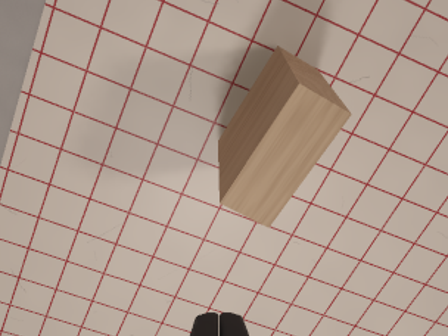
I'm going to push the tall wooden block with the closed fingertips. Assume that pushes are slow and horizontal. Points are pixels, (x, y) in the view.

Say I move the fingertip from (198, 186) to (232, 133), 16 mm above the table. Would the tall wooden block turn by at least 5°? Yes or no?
Yes
